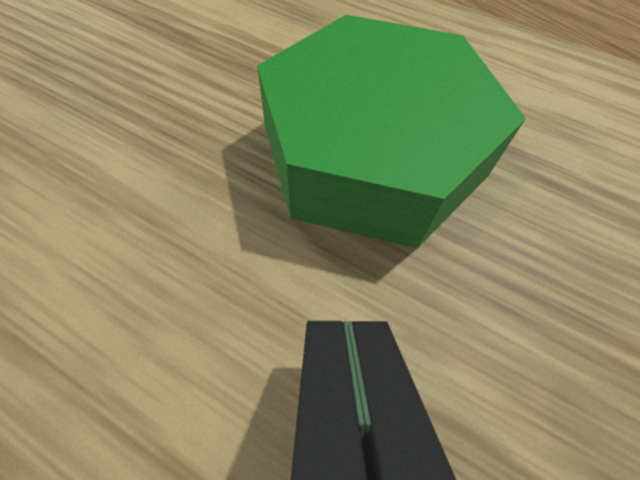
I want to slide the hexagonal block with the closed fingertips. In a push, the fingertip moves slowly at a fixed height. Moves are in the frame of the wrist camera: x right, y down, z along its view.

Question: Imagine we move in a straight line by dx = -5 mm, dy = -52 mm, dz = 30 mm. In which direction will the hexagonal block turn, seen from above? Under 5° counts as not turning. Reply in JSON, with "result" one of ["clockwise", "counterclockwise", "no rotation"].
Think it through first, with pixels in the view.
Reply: The push goes from (346, 346) to (326, 166).
In the view, it goes mostly up.
The center of mass is at (379, 124). Projected to the push's height, it's at (378, 129).
The push's line passes left of the center of mass.
Pushing up, left of the center of mass, turns it clockwise.
Answer: {"result": "clockwise"}

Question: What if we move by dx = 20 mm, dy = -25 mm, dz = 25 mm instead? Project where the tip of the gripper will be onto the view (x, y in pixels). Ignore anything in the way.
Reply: (402, 247)
